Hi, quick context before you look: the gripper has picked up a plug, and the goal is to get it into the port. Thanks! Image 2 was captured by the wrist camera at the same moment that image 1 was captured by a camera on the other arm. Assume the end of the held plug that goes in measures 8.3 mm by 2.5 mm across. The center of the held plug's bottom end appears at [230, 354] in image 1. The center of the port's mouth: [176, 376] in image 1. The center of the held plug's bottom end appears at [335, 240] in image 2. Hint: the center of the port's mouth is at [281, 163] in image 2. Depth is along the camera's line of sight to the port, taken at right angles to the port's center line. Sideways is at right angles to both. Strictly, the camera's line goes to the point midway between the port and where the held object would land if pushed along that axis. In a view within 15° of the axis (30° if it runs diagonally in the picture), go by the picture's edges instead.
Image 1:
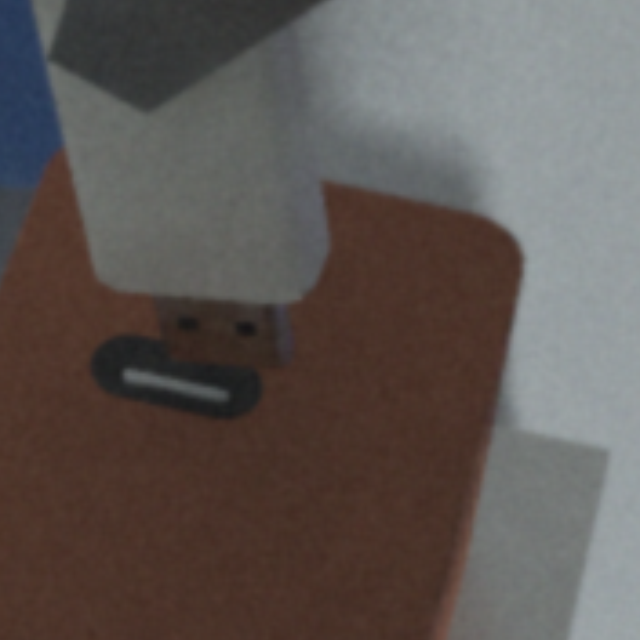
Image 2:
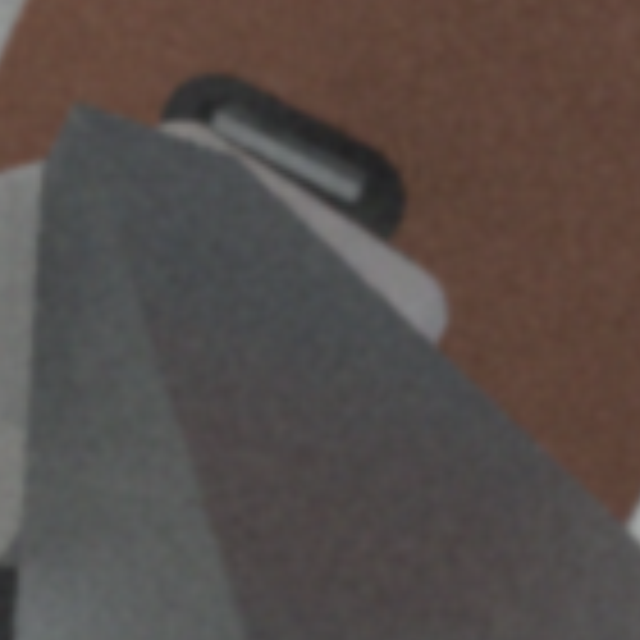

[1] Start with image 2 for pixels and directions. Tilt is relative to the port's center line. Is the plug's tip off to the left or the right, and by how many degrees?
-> The right, 13°

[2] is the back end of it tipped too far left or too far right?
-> left

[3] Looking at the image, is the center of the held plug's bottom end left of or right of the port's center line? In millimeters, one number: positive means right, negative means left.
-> 3.4

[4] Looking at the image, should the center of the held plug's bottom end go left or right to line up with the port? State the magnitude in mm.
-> 3.4 mm left

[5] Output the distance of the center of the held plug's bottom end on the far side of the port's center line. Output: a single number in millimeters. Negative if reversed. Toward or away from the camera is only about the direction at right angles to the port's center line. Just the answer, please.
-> 0.4

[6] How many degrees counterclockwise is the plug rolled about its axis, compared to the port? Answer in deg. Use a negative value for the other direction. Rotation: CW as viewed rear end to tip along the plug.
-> -2

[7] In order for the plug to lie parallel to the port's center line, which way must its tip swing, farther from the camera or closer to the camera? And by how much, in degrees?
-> 6° closer
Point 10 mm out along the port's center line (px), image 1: [181, 269]
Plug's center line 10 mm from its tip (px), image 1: [205, 225]
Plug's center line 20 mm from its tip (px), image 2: [159, 315]
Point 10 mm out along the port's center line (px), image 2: [235, 244]
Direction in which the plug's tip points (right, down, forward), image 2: [0.49, -0.01, 0.87]
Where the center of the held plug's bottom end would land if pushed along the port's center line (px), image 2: [351, 209]
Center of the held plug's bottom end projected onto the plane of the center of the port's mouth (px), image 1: [227, 393]
